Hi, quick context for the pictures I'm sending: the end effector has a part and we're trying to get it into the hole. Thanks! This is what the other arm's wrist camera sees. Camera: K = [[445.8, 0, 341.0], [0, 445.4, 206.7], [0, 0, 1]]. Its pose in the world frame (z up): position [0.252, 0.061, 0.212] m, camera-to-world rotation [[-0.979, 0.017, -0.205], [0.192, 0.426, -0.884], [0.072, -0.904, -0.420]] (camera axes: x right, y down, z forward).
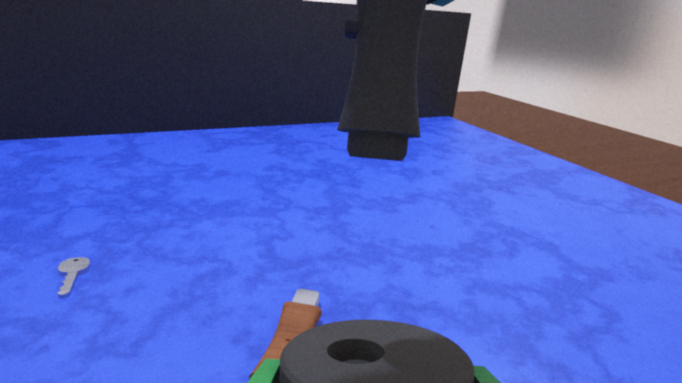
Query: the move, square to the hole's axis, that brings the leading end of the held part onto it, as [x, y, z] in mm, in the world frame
[3.6, -2.5, -0.8]
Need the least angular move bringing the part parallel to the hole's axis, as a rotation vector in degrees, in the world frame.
[0, 4, 1]
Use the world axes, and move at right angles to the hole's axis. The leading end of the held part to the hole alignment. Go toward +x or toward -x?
+x
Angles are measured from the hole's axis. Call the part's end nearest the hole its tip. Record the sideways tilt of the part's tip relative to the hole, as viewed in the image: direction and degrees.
Left, 4°
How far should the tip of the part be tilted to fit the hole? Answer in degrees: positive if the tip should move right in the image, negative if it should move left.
+4°
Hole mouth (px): [355, 350]
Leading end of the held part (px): [375, 158]
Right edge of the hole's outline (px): [384, 351]
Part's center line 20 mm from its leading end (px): [383, 84]
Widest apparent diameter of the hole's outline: 58 px
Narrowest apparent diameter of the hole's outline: 25 px
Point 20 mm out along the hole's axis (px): [357, 283]
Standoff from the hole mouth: 55.7 mm
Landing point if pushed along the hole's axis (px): [370, 353]
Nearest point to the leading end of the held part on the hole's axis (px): [360, 158]
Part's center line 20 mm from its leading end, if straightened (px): [378, 83]
